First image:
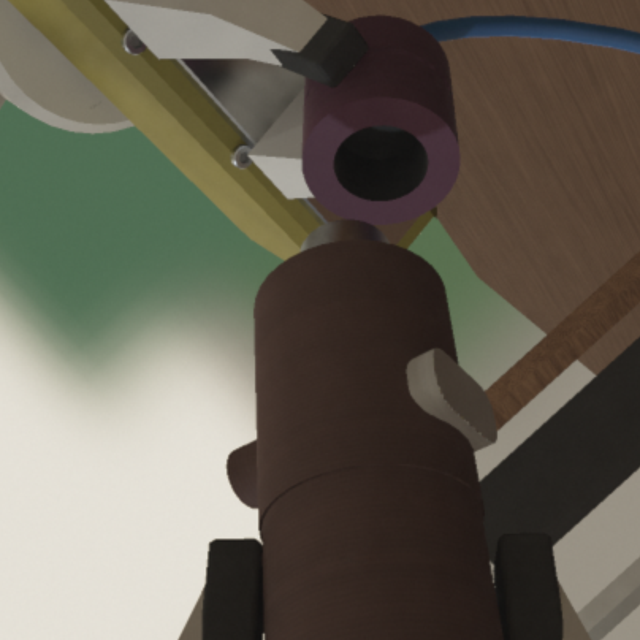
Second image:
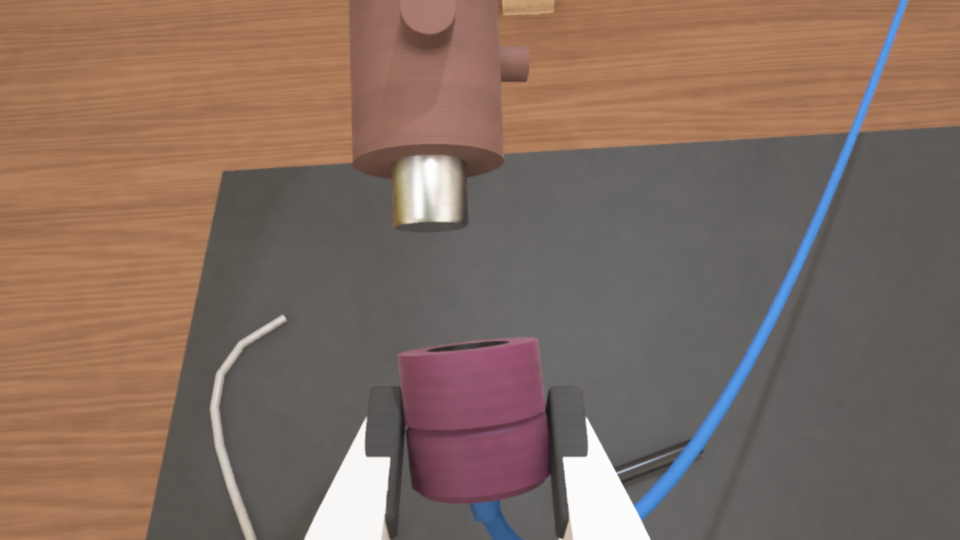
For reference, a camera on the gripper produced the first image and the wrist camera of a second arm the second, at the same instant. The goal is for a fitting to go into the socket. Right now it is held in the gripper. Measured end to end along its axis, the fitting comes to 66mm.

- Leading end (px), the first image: [345, 251]
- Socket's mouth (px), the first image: [380, 164]
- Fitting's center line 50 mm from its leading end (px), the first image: [376, 568]
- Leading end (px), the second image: [430, 227]
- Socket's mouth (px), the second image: [467, 346]
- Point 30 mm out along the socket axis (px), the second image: [449, 178]
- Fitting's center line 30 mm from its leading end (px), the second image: [425, 58]
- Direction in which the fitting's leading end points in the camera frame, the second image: [0.04, 1.00, -0.09]
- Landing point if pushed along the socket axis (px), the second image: [444, 350]
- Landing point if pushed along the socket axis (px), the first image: [344, 157]
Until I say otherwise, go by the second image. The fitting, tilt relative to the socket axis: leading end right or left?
Left
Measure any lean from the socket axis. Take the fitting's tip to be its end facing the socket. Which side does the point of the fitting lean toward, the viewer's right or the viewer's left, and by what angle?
The viewer's left, 4°
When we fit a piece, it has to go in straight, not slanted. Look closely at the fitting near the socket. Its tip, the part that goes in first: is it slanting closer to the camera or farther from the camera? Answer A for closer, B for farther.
A
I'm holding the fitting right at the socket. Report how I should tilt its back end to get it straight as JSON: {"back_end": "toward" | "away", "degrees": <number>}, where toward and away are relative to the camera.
{"back_end": "toward", "degrees": 2}
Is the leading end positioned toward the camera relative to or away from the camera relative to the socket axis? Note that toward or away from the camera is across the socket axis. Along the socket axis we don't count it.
Toward
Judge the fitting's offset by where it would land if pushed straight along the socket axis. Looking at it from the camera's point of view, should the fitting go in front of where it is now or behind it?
behind
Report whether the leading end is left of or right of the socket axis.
Left
